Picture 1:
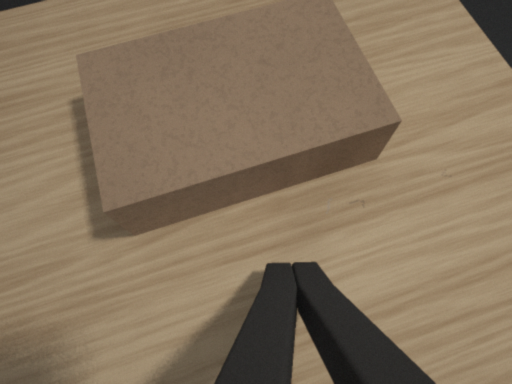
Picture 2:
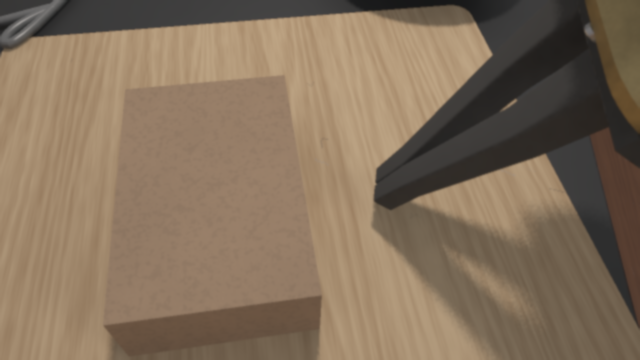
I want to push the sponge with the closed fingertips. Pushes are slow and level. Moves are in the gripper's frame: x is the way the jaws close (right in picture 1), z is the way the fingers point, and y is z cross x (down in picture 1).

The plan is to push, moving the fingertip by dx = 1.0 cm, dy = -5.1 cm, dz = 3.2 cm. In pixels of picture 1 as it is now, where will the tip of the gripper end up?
(306, 121)

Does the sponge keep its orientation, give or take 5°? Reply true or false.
false
